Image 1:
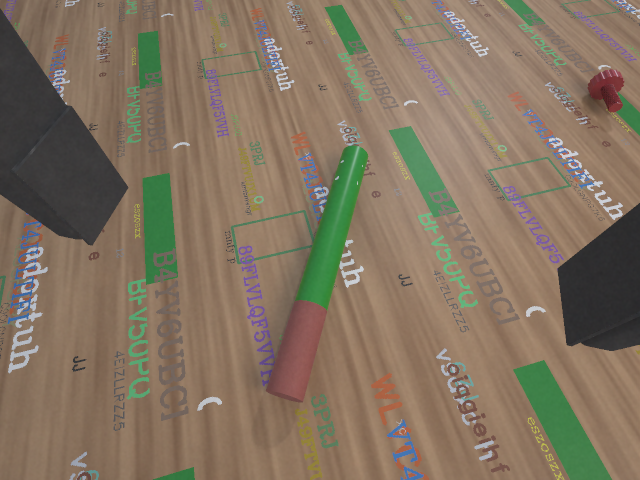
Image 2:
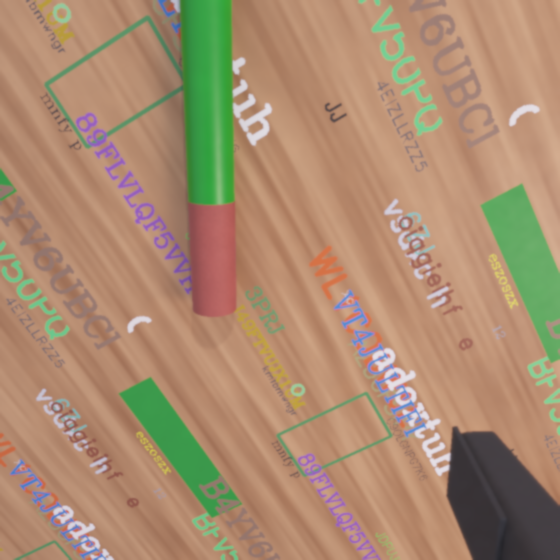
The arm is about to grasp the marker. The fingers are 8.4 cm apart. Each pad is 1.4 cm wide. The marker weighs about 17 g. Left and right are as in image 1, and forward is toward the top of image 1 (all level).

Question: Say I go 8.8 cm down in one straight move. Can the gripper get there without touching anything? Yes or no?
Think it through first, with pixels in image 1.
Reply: Path of the gripper's tip: (321, 257) to (319, 363)
Height above the table: 11.3 cm to 2.5 cm
Nothing is in the way.
Answer: Yes
